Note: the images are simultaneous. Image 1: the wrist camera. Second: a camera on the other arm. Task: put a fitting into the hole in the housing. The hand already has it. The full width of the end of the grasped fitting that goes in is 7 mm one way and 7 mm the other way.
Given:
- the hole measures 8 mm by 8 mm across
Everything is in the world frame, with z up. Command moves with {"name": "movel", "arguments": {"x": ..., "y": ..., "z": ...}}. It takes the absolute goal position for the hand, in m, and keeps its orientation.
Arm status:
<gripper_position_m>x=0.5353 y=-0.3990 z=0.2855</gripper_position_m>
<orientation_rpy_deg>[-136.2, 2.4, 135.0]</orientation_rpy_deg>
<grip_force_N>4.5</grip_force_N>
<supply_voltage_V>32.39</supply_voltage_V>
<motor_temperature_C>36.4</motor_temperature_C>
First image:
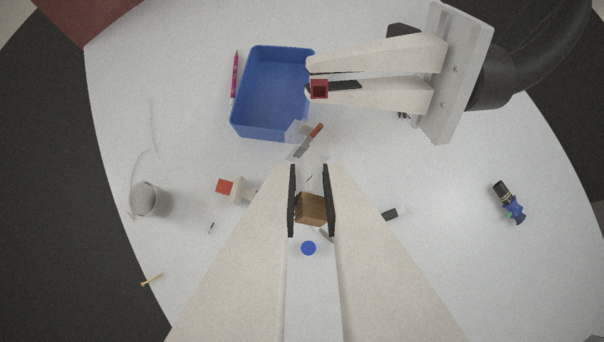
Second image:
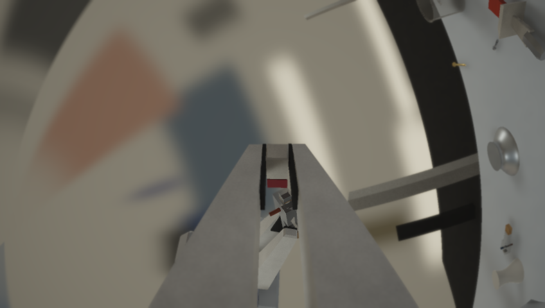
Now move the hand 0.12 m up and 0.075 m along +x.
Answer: {"name": "movel", "arguments": {"x": 0.6103, "y": -0.3990, "z": 0.4055}}
